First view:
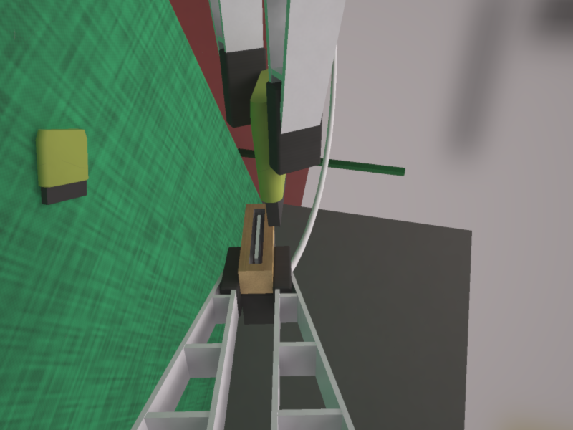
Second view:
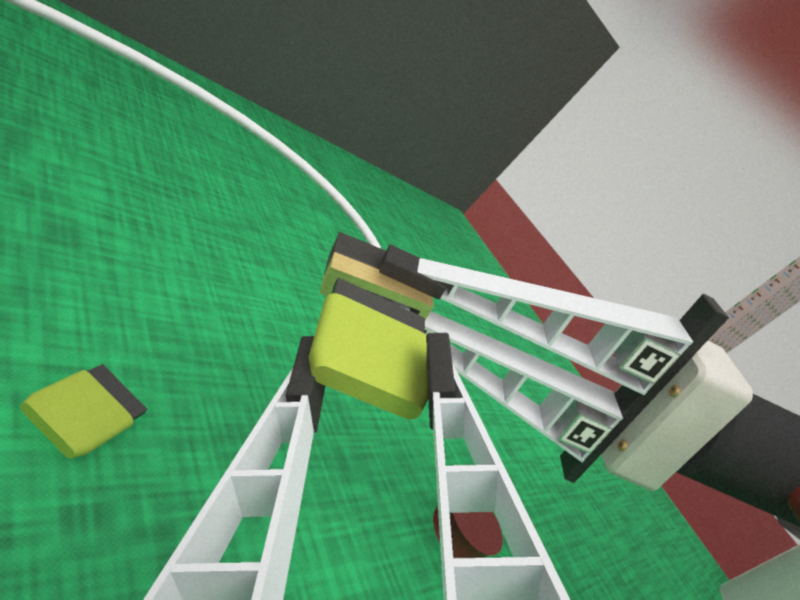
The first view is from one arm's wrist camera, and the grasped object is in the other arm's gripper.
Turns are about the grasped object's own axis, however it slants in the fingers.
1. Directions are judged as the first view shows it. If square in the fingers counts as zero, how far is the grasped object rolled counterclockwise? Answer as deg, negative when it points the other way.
-31

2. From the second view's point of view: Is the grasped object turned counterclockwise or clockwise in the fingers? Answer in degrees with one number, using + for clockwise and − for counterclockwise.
31

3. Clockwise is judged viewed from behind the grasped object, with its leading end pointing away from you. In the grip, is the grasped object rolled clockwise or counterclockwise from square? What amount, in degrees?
31° clockwise

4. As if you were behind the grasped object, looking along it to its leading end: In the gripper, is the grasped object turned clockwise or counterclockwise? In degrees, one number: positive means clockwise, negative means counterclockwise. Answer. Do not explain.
31
